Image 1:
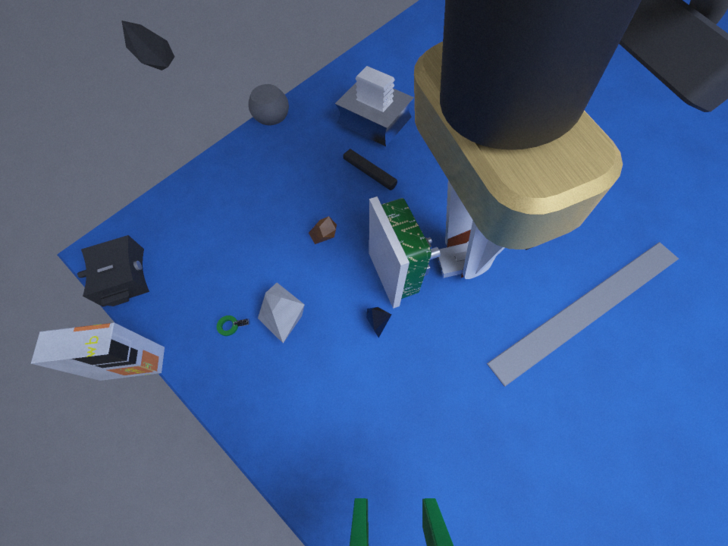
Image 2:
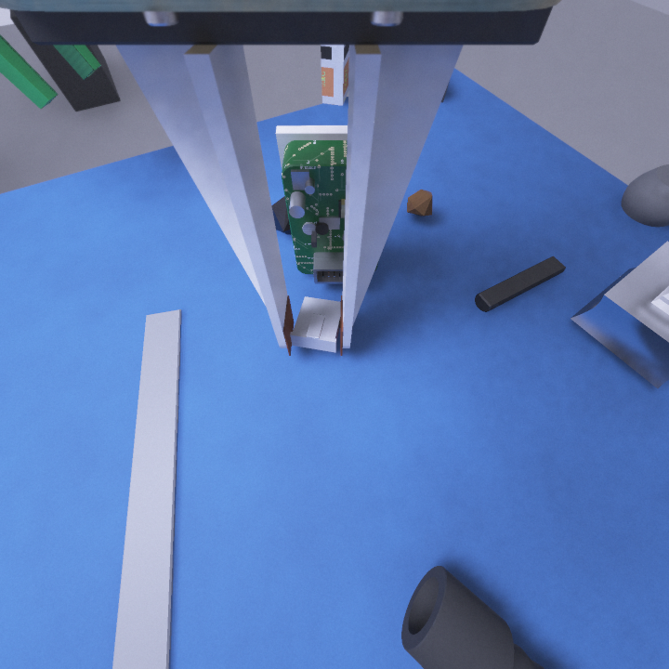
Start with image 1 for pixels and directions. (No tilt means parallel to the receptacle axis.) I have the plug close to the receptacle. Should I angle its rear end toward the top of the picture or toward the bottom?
Top
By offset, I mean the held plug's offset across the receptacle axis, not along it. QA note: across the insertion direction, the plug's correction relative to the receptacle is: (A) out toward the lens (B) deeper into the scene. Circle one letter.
A
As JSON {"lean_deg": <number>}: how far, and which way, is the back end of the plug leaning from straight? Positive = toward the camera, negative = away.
{"lean_deg": 13}
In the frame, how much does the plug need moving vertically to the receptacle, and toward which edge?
8.9 mm, toward the top edge
